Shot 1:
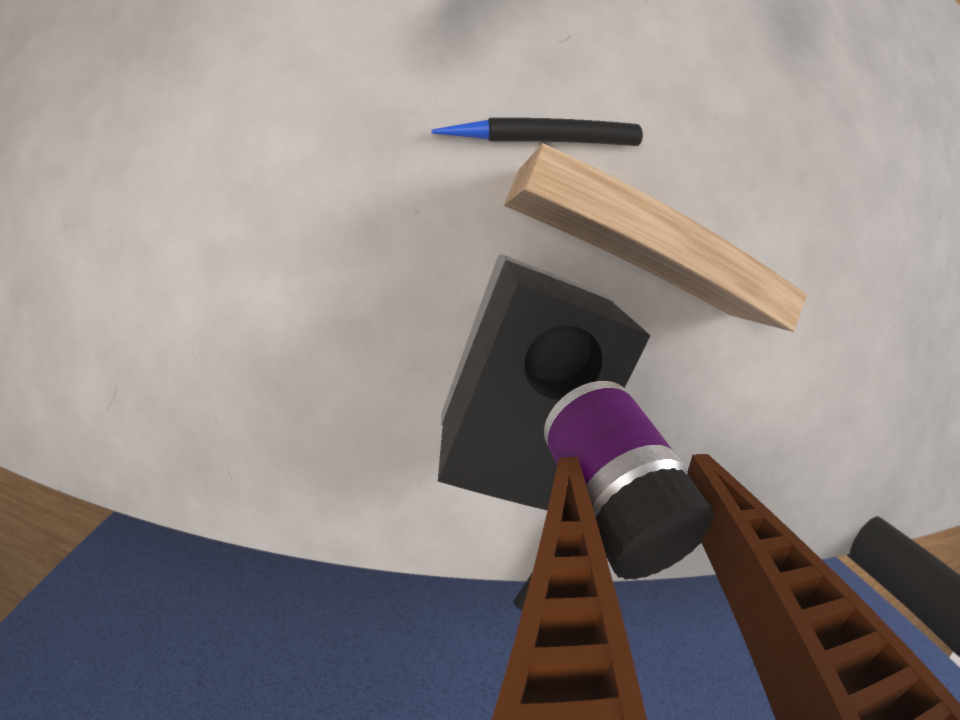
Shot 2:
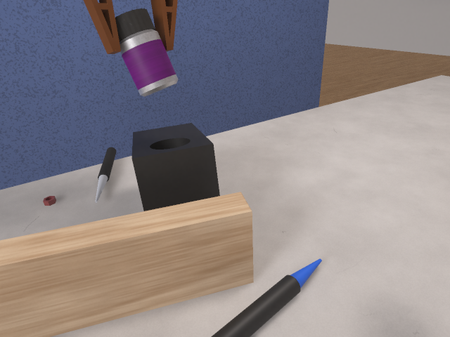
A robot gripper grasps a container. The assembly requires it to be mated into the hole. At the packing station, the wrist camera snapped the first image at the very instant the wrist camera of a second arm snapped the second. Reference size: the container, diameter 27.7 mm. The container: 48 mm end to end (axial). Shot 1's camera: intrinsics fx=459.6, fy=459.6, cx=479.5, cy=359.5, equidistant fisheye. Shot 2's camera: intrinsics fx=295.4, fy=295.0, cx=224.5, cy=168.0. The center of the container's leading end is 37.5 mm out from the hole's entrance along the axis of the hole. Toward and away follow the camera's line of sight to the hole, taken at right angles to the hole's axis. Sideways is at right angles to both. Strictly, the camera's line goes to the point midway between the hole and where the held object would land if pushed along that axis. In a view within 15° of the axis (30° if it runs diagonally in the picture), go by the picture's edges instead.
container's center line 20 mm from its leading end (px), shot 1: [616, 463]
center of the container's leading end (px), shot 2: [160, 90]
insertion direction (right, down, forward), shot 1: [-0.03, -0.37, 0.93]
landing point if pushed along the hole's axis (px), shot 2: [170, 142]

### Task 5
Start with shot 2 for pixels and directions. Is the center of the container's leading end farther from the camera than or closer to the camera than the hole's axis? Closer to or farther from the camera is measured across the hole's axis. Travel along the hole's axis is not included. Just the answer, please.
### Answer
farther

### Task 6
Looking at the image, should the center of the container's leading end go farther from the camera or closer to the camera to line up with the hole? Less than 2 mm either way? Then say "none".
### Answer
none
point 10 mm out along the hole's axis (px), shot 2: [167, 129]
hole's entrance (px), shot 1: [564, 363]
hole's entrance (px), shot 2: [170, 143]
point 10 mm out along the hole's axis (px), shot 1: [569, 374]

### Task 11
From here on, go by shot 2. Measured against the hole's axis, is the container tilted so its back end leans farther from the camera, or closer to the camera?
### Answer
farther

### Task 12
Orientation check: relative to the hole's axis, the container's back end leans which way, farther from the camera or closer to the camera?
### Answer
farther
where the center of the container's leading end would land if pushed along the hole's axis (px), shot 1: [562, 367]
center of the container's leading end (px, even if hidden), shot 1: [586, 416]
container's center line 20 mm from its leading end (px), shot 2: [147, 61]
